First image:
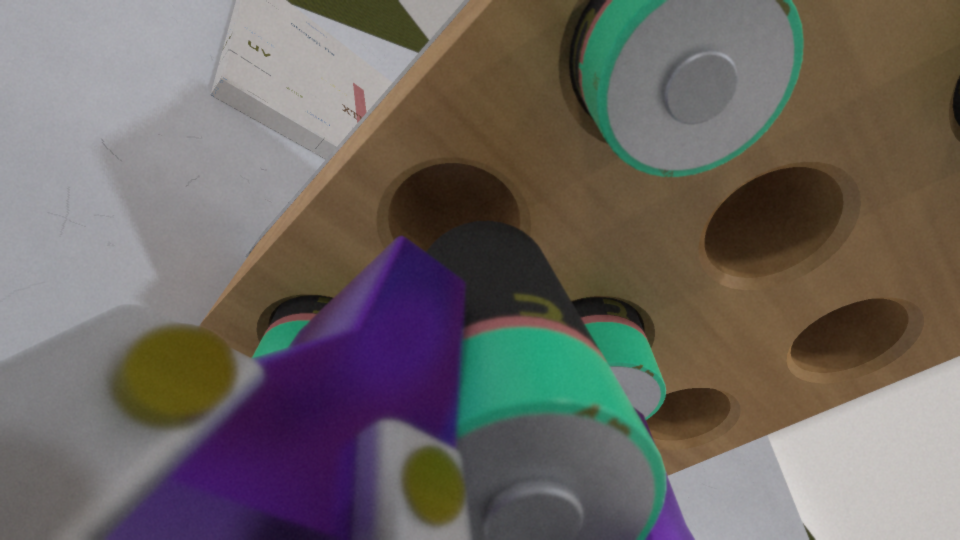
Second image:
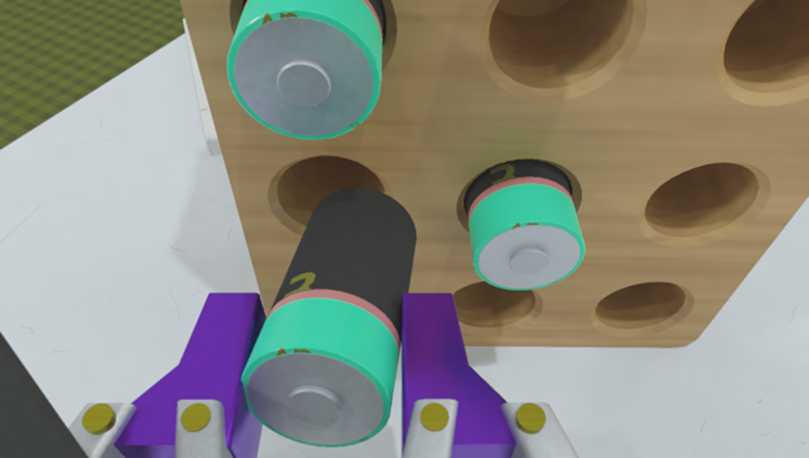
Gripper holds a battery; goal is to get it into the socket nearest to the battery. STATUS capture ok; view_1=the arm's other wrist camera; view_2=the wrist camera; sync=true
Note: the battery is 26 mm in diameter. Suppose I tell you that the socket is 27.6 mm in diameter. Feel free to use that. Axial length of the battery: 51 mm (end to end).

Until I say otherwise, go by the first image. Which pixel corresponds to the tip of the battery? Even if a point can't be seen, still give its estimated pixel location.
(483, 283)
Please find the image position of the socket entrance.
(454, 229)
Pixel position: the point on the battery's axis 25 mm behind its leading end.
(499, 358)
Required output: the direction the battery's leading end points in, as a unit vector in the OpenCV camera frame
[-0.10, -0.39, 0.92]
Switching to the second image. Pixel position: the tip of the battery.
(363, 233)
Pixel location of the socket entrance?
(331, 202)
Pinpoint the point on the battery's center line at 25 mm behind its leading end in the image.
(343, 303)
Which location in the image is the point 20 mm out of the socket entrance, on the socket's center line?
(324, 265)
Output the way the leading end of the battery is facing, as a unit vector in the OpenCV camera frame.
[0.10, -0.57, 0.82]
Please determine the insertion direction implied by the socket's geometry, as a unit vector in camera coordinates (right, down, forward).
[-0.01, -0.75, 0.66]
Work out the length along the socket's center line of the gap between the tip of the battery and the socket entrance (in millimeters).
10.3
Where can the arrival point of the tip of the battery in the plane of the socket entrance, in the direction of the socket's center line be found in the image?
(364, 202)
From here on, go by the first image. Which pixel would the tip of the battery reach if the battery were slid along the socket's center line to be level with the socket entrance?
(483, 253)
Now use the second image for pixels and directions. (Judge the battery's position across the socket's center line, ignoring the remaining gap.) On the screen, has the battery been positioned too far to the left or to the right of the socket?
It has been positioned too far to the right.
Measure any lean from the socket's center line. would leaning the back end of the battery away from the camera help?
yes
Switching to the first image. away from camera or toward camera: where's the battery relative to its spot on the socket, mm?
away from camera, 5.6 mm
